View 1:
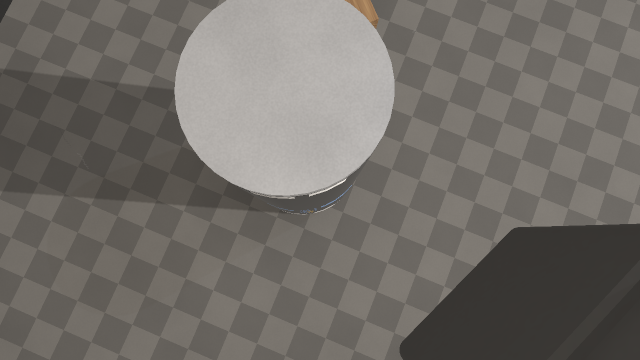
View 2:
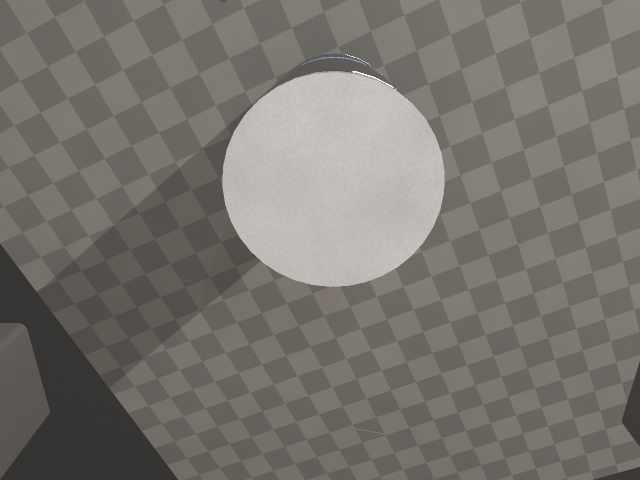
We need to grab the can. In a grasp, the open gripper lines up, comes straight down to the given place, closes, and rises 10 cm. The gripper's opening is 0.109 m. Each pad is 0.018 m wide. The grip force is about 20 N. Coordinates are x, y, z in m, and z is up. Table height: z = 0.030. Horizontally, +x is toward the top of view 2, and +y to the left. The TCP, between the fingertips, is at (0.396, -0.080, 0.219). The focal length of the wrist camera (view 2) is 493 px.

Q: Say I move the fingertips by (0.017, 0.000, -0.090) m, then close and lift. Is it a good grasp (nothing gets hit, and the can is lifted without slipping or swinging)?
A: Yes.

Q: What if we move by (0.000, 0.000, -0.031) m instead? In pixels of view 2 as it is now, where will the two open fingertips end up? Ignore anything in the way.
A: (109, 289) and (560, 294)
